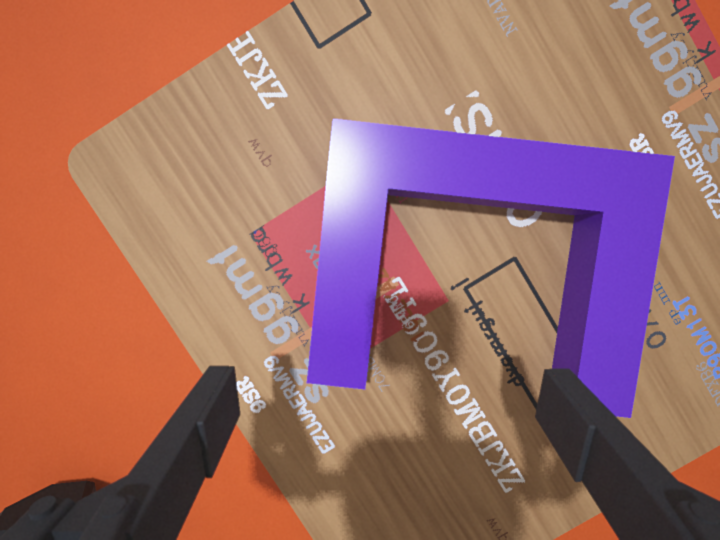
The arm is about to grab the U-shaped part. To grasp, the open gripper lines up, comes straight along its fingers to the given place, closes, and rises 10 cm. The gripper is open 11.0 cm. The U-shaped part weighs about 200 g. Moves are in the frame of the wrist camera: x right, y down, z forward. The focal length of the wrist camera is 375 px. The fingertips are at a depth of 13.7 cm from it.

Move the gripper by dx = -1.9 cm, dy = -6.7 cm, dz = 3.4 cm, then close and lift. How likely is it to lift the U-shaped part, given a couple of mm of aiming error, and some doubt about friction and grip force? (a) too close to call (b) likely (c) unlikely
a
